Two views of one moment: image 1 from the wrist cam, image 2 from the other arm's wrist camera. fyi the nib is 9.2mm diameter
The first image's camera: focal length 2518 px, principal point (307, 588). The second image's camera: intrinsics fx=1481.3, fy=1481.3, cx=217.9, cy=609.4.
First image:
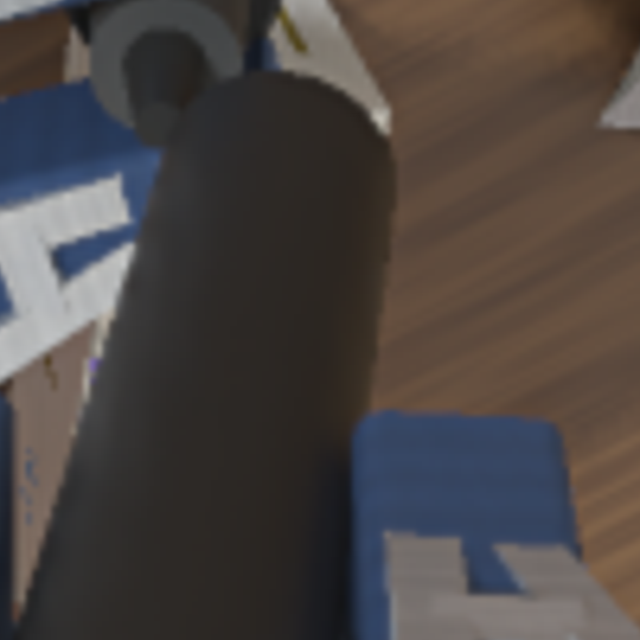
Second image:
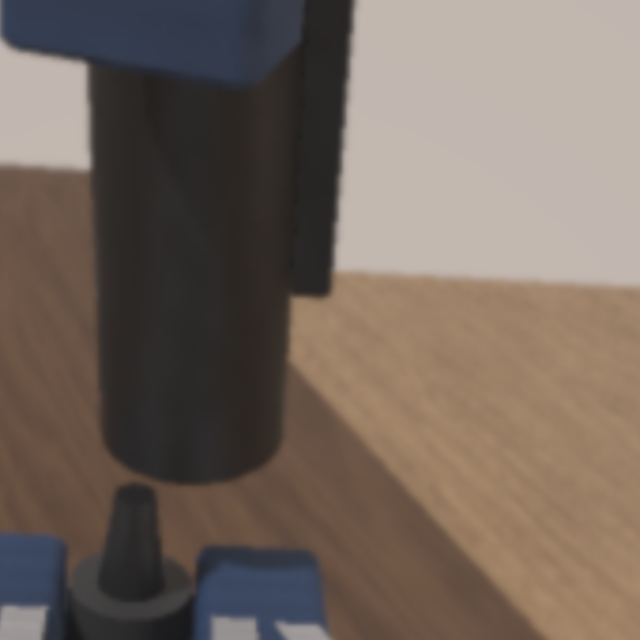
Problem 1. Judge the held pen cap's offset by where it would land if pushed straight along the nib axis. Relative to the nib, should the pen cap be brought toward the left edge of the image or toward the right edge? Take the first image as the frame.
It should be brought toward the left edge.
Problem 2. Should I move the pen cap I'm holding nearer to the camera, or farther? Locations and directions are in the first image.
I should move it nearer.
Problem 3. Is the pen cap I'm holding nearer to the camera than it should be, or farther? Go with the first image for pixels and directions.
It's farther than it should be.
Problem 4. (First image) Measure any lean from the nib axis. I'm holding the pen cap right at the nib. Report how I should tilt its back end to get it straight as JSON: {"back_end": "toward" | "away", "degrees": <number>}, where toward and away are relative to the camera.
{"back_end": "away", "degrees": 2}
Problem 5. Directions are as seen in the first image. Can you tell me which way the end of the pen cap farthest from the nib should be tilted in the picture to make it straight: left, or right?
Right
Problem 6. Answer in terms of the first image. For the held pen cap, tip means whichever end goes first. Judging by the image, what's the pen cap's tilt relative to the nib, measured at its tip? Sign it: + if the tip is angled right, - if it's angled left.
6°
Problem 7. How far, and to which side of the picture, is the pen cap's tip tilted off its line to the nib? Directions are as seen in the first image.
6° to the right
